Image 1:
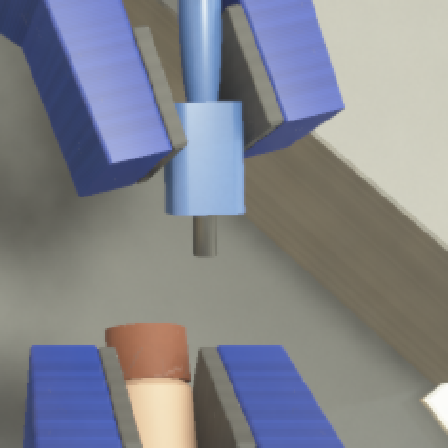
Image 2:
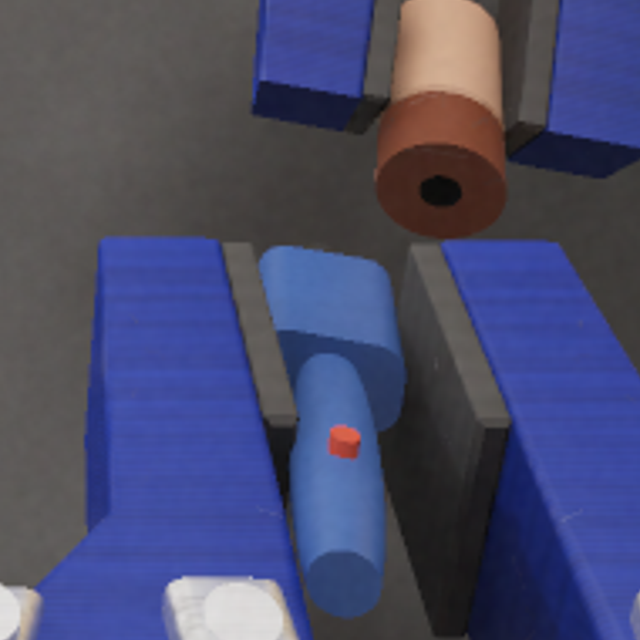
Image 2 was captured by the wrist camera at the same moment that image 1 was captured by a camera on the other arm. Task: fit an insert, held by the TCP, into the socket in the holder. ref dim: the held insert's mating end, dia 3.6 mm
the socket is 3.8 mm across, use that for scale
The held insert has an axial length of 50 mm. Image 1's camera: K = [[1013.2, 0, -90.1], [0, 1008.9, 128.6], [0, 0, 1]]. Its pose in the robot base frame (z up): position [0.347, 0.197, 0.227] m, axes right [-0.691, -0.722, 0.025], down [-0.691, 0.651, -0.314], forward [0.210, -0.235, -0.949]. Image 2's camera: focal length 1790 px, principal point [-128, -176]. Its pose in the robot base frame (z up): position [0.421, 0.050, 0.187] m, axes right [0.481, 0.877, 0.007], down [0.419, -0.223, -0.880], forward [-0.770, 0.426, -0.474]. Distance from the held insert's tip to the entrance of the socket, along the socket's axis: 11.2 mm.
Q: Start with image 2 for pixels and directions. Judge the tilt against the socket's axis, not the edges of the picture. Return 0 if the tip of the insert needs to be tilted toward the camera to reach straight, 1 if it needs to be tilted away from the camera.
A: 0
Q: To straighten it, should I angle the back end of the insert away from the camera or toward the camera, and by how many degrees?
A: Away from the camera, 21 degrees
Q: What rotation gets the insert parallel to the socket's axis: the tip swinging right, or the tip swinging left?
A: Right
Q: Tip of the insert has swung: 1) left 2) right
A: 1
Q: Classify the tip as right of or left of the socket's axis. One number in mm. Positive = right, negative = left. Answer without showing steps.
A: -10
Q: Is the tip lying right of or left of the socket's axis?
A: Left
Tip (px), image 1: [205, 255]
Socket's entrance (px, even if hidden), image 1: [144, 329]
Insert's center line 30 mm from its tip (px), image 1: [200, 54]
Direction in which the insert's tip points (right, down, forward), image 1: [0.02, 1.00, 0.01]
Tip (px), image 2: [319, 261]
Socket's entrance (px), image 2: [440, 191]
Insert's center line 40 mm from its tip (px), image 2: [337, 500]
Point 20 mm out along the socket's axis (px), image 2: [440, 355]
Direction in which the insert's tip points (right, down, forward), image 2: [0.21, -0.16, 0.96]
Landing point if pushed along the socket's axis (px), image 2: [326, 177]
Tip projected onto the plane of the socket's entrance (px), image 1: [213, 330]
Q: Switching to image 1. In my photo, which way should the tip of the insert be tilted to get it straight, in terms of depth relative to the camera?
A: Toward the camera
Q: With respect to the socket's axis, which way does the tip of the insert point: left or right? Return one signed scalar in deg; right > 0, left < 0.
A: -4
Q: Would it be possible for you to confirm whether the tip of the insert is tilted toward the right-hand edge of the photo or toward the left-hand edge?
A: It is tilted toward the left-hand edge.
